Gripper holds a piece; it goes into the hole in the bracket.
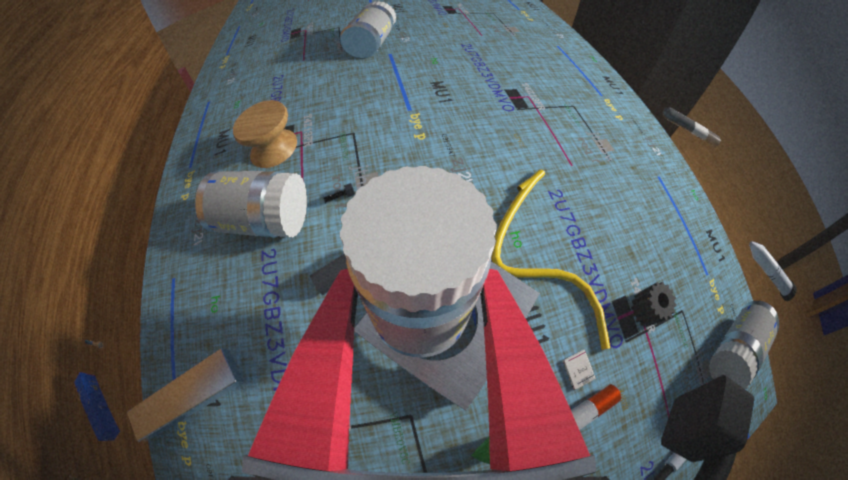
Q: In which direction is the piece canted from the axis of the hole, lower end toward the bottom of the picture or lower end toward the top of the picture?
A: down

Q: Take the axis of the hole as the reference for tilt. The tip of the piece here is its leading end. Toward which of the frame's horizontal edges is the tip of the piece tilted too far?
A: Toward the bottom edge

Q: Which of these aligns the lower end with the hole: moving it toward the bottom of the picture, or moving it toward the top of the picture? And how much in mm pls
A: up, 3.0 mm

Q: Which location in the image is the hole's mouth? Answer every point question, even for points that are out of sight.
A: (435,317)

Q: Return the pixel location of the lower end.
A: (419,311)

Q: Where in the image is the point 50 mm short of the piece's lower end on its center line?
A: (418,261)

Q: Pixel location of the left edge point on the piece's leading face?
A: (376,311)

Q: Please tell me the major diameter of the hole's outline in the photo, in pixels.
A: 87 px

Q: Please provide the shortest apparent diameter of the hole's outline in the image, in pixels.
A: 84 px

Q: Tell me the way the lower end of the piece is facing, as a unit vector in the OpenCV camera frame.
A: [0.01, 0.53, 0.85]

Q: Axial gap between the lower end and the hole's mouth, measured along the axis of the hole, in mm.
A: Unclear from nearly end-on: roughly 16 to 35 mm. A look from the side would settle it.

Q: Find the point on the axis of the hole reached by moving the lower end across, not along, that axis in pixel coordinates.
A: (438,305)

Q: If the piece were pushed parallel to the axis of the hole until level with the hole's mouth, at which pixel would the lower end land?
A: (419,322)

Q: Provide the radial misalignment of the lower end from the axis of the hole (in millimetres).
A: 9.3 mm
